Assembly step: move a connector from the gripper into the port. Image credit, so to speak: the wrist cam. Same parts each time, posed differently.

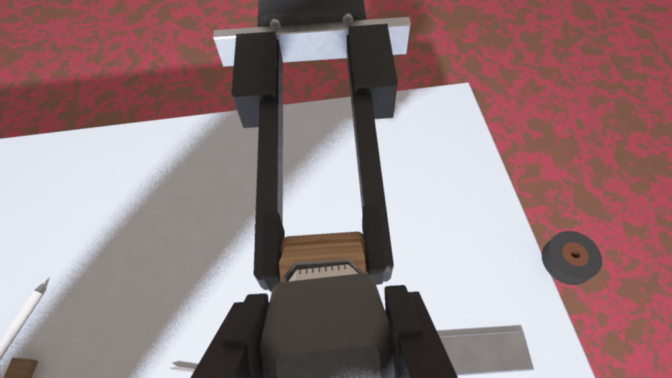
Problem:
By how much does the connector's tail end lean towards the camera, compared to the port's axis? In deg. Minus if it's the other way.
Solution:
-1

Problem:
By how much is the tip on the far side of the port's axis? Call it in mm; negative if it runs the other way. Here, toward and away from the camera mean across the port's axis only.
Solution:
0

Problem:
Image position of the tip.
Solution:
(324,281)

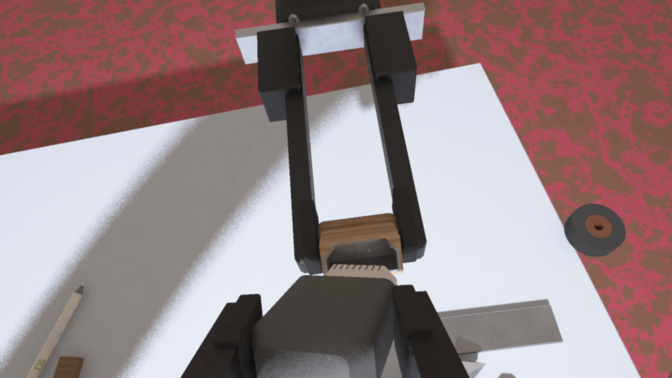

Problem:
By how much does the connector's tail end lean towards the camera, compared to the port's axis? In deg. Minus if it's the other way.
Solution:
0

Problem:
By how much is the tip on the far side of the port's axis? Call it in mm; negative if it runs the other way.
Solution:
+2

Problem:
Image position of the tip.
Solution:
(360,279)

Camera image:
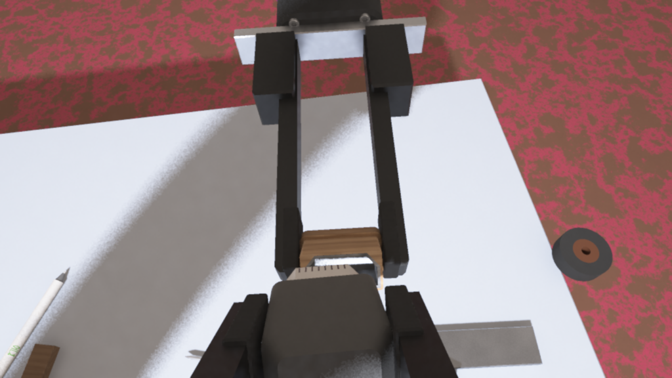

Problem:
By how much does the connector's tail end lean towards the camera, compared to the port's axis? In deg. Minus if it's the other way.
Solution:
-2

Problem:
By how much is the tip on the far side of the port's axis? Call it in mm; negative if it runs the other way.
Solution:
0

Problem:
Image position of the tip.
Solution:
(322,280)

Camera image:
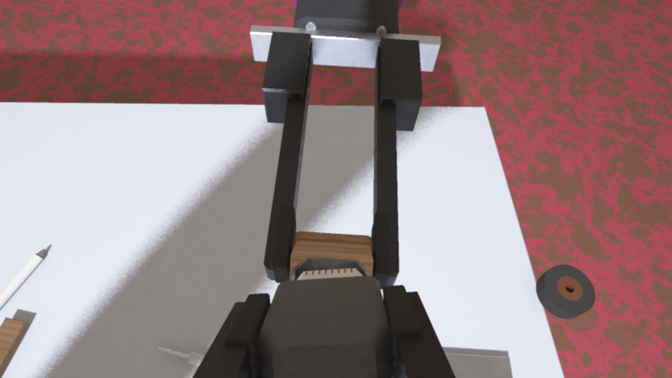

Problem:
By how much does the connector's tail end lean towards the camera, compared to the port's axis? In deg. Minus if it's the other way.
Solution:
0

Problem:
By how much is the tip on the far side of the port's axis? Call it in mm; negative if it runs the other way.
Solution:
0

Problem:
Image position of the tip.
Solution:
(330,284)

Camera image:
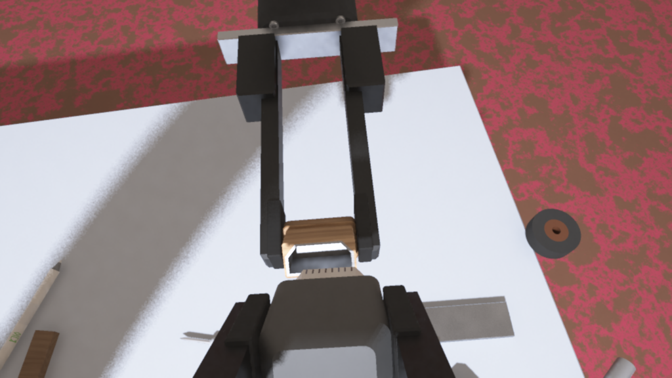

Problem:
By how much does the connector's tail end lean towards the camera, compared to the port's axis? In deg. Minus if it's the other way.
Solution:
+3

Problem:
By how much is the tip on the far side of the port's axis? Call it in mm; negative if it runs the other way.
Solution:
-3

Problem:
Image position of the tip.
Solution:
(330,282)

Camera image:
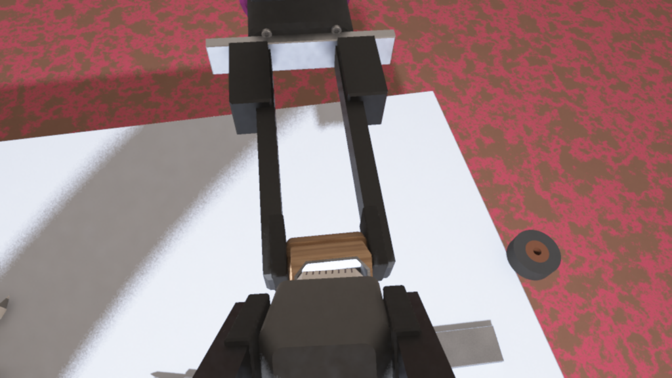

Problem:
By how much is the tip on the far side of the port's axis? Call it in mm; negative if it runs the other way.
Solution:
-1

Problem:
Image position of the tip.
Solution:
(330,284)

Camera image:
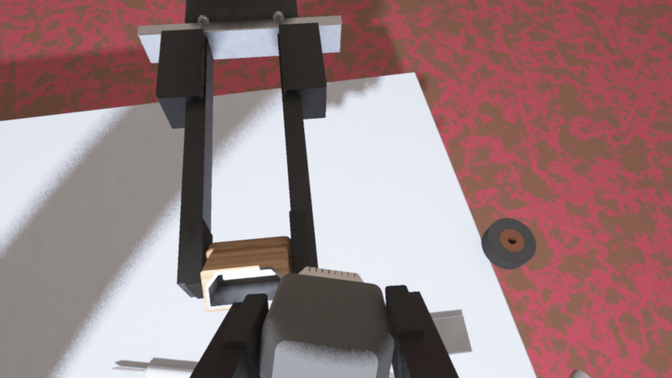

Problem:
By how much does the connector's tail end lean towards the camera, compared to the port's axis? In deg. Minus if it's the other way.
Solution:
+3

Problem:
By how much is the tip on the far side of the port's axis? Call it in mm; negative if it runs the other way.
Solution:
-3

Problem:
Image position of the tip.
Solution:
(330,284)

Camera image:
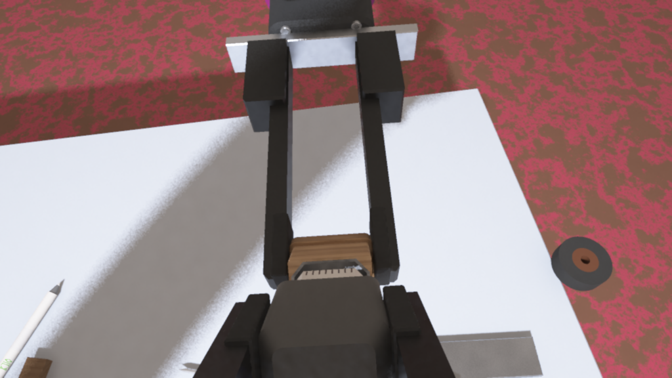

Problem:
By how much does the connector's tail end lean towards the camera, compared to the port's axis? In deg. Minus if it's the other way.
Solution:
0

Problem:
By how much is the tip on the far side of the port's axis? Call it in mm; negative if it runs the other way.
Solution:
0

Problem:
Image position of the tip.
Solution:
(330,284)
